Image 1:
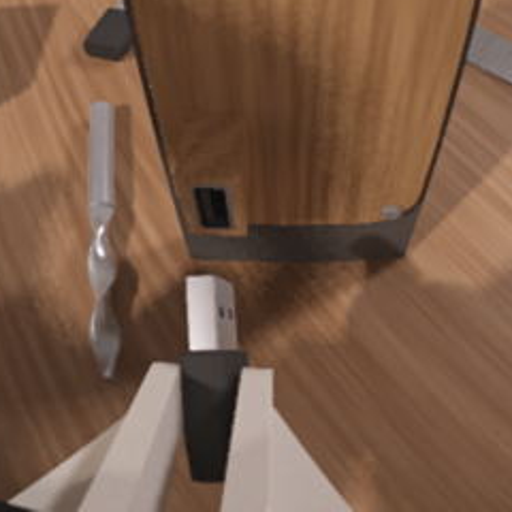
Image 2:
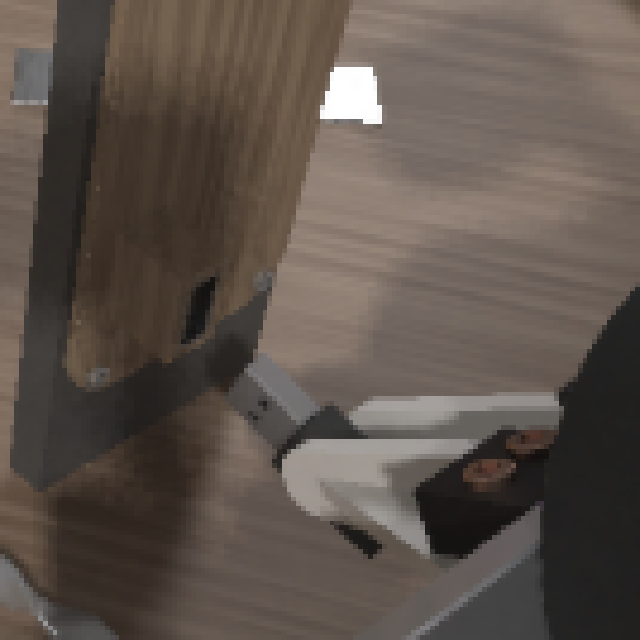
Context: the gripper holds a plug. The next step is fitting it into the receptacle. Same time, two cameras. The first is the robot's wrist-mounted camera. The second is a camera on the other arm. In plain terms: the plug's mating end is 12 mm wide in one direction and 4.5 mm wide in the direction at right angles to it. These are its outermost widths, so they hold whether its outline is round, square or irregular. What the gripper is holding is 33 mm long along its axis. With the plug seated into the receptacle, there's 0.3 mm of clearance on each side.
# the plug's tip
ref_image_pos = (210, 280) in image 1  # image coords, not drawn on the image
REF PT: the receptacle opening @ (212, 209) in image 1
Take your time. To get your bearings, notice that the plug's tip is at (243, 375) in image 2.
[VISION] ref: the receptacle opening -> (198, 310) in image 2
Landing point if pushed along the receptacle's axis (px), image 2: (193, 335)
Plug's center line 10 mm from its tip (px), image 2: (290, 422)
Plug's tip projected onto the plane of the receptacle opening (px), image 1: (215, 225)
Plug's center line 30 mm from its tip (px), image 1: (223, 458)
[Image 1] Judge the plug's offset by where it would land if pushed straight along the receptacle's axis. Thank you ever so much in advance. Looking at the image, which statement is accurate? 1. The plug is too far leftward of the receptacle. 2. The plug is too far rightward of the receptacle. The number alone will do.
2
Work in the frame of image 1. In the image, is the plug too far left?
No
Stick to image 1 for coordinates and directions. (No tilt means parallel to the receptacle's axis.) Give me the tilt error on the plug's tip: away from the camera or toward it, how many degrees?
Toward the camera, 17°
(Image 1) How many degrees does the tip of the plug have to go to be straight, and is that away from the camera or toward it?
17°, away from the camera
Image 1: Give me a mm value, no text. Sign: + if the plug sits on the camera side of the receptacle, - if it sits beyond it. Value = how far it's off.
-5.3
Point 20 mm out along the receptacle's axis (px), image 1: (201, 319)
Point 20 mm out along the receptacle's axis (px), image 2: (295, 386)
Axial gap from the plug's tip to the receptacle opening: 10.8 mm
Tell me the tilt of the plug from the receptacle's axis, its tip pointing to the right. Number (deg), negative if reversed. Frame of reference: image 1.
-8
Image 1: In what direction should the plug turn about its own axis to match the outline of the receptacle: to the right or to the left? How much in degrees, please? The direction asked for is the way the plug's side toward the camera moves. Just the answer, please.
Right, 10°
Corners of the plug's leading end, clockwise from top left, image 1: (185, 276), (213, 274), (233, 283), (207, 285)
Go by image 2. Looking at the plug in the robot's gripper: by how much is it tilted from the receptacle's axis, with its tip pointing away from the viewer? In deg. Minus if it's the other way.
-17
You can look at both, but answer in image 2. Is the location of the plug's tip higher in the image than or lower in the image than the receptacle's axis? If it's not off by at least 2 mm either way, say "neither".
Lower
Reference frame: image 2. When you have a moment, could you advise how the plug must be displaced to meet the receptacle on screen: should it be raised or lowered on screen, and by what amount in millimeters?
Raised, 3.5 mm
